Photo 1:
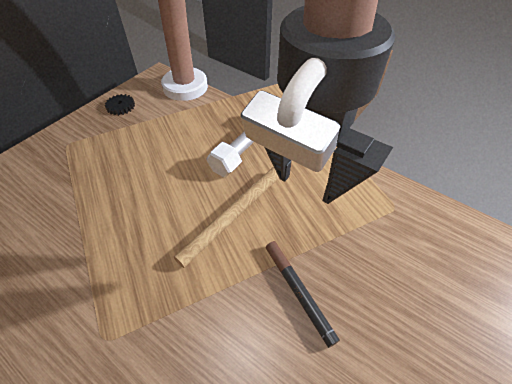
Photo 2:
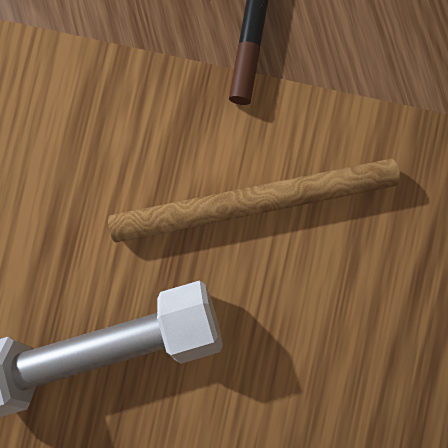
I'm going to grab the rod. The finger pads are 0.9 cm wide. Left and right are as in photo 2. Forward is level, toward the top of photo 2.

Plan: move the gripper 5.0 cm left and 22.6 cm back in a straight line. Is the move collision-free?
Yes
